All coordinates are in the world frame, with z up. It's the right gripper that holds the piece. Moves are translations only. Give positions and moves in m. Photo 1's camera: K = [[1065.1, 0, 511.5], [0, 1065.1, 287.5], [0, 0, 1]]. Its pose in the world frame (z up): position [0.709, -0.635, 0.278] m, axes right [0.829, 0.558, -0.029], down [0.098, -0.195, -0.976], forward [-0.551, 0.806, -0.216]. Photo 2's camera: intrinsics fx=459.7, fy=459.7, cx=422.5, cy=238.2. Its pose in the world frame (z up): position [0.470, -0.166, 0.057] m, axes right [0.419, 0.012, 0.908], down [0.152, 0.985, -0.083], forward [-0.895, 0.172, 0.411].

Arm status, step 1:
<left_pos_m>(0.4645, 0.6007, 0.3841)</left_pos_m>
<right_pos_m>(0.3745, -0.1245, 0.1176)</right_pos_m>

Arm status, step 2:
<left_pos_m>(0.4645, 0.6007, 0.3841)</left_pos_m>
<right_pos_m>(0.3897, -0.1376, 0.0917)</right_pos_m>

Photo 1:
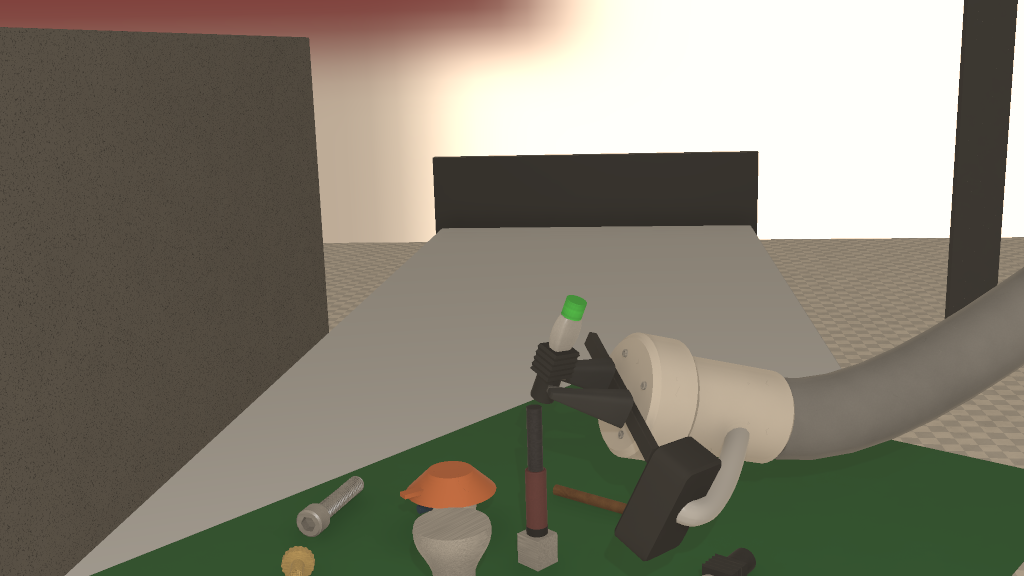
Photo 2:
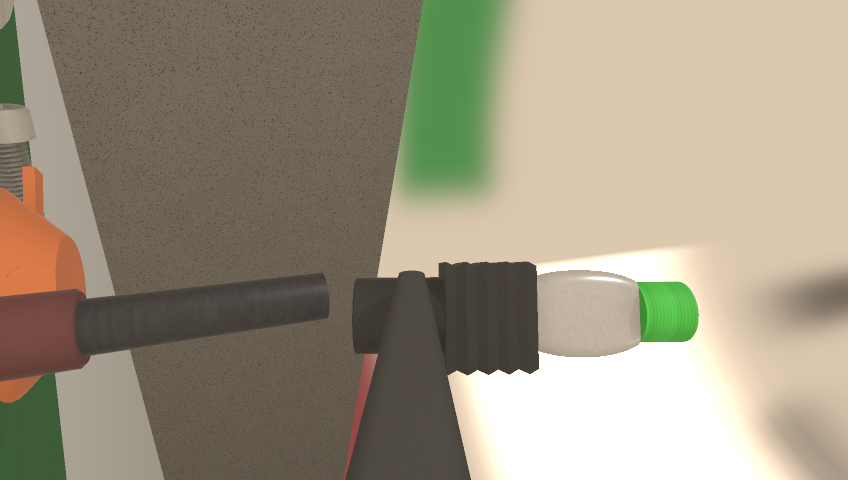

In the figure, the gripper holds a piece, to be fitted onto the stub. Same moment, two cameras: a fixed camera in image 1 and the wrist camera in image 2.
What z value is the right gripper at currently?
0.0917
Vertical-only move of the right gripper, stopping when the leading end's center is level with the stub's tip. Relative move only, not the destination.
(0.0000, 0.0000, -0.0053)
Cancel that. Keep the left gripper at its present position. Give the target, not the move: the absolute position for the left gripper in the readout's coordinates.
(0.4645, 0.6007, 0.3841)
